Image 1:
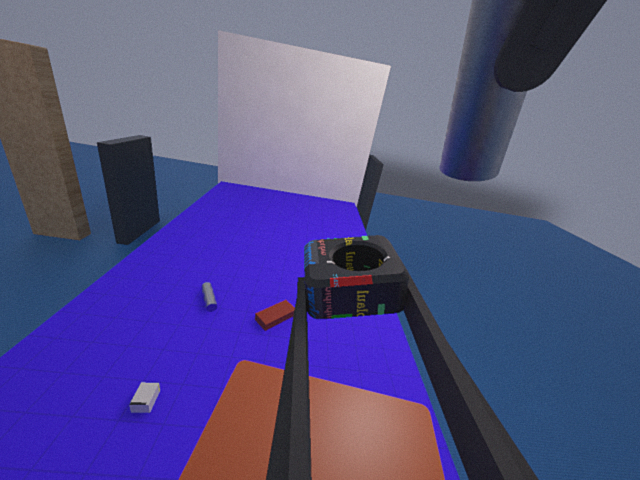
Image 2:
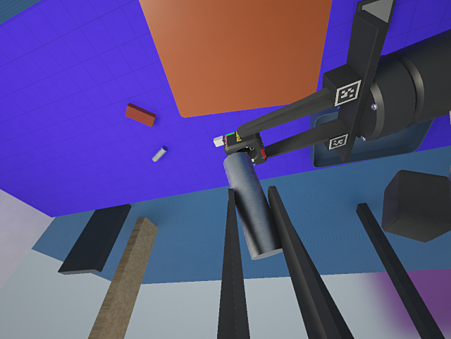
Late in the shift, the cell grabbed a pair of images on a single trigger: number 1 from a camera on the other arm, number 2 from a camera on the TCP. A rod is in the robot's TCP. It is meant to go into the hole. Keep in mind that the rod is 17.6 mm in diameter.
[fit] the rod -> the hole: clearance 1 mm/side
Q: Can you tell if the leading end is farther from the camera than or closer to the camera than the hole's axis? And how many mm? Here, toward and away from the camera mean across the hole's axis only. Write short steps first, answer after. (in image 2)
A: Image 2: leading end at [236, 161], hole at [246, 155]
Image 1: leading end at [468, 169], hole at [357, 254]
Let g be the gap along the axis, d the offset away from image 2's camera, and s the offset to the right in image 2
s ≈ -7.7 mm
In image 2 it looks 2.6 mm out along the axis: 0.8 g + 0.6 d + 0.02 s = 2.6
In image 1 it looks 35.3 mm across the axis (right is positive): -1.0 d - 0.03 s = 35.3
Solving: g = 29.7 mm, d = -35.1 mm
So: closer, 35.1 mm

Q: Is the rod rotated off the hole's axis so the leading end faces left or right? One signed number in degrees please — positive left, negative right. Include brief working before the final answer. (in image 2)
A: Leading end at [236, 161]
50 mm back along its center line: [263, 238]
If it were straight, that would be at [244, 241]
The difference has a component of 19.1 px right
At about 2.0 px/mm, that's 19.1 / 2.0 = 9.6 mm
Its back end leans asin(9.6 / 50) = 11° that way, so its leading end points left
So: 11
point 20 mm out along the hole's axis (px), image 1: [358, 204]
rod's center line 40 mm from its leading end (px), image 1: [510, 9]
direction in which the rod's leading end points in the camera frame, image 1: [0.10, 0.77, 0.63]
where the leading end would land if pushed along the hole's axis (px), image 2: [233, 128]
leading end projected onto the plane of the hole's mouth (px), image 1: [451, 247]
